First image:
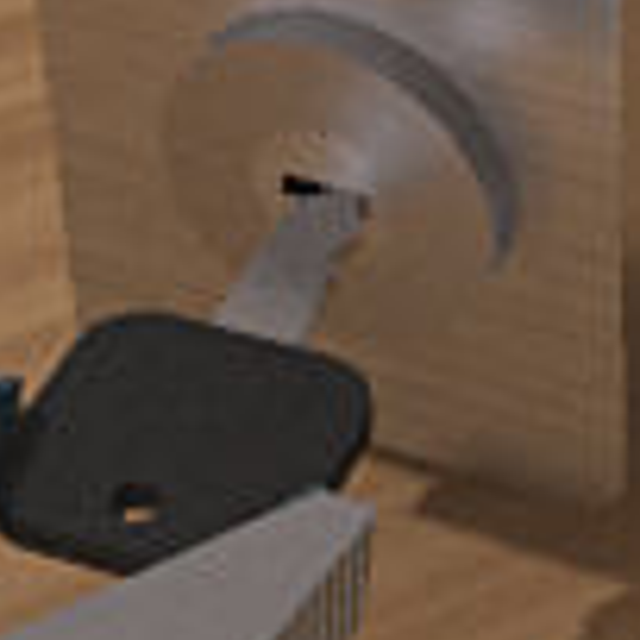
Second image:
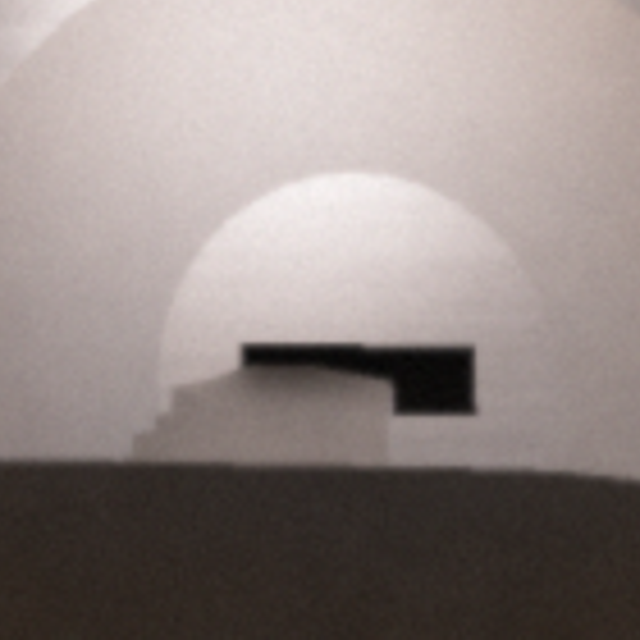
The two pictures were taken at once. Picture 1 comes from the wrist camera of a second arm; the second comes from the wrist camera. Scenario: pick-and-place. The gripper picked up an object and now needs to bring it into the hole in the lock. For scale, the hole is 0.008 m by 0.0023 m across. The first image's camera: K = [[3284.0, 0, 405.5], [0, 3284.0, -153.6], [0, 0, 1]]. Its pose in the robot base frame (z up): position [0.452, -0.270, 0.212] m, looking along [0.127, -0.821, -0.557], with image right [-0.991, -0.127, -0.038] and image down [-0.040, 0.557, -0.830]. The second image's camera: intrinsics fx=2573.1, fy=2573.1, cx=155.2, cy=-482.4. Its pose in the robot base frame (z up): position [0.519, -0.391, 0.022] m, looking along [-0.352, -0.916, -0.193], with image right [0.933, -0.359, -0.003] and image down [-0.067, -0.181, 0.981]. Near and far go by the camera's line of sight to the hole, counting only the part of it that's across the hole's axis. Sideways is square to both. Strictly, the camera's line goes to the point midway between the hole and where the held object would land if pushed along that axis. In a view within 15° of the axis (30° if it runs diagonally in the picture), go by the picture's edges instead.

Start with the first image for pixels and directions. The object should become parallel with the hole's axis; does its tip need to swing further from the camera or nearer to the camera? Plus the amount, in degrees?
3 deg nearer
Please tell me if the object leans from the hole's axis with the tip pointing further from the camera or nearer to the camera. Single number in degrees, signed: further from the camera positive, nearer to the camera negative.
3
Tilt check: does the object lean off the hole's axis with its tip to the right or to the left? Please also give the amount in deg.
2 deg left
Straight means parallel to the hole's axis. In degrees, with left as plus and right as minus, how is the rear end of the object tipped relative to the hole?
-2°
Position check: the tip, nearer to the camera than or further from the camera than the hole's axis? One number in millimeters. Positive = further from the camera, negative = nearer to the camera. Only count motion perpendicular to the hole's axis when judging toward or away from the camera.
-1.7
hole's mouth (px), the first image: (324, 194)
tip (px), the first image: (350, 199)
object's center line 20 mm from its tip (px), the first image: (249, 348)
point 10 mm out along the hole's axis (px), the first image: (269, 267)
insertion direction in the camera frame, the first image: [0.43, -0.52, 0.74]
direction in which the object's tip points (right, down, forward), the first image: [0.38, -0.51, 0.77]
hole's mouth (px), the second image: (357, 379)
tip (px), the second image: (281, 394)
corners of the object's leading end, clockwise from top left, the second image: (247, 365), (314, 366), (314, 424), (247, 423)
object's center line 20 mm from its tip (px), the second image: (241, 521)
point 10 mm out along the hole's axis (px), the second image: (366, 424)
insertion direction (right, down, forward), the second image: [0.05, 0.19, 0.98]
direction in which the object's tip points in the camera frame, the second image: [0.10, 0.17, 0.98]
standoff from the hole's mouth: 0.2 mm
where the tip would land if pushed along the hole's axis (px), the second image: (281, 393)
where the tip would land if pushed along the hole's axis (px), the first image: (351, 197)
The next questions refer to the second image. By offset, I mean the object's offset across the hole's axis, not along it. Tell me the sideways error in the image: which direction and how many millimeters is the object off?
Left, 2.6 mm
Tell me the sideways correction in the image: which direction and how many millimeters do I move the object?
Right, 2.6 mm
